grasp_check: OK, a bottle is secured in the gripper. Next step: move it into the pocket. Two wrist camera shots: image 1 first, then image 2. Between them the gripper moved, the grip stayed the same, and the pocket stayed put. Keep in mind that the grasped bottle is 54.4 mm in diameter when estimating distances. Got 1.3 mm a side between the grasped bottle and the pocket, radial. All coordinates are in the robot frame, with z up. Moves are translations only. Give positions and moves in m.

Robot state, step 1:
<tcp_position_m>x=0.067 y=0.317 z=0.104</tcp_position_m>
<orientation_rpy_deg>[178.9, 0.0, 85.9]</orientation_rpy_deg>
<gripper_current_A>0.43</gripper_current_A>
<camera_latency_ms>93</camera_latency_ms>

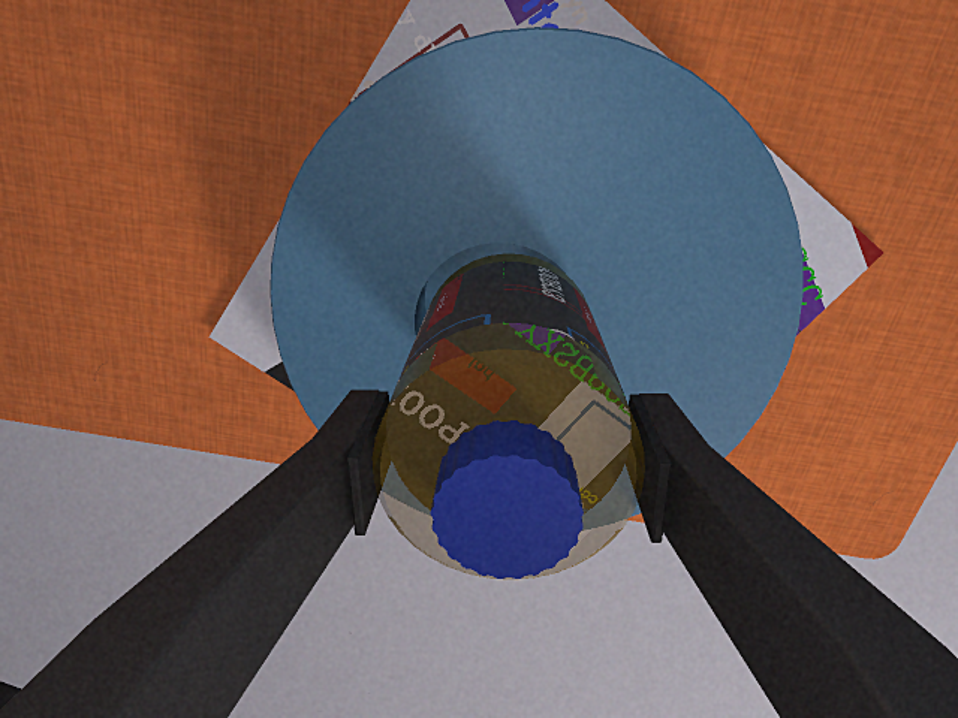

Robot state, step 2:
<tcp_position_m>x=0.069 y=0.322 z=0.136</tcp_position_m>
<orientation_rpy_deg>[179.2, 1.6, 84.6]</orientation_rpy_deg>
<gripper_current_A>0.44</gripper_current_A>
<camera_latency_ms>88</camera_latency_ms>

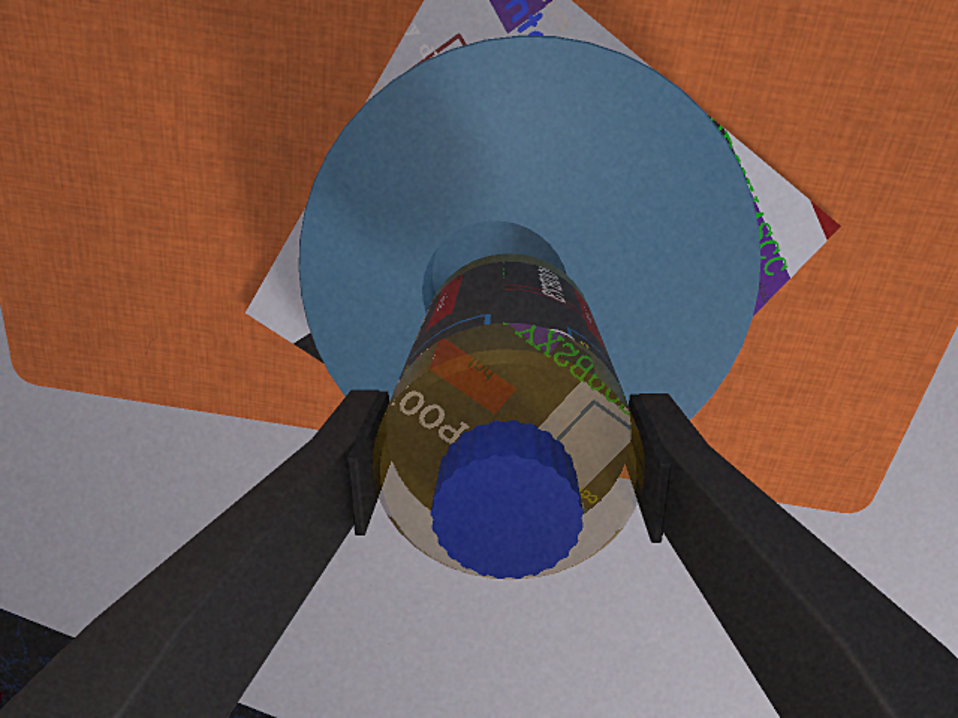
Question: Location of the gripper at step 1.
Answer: x=0.067 y=0.317 z=0.104
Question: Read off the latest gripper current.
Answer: 0.44 A
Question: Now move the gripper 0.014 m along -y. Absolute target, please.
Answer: x=0.069 y=0.308 z=0.136
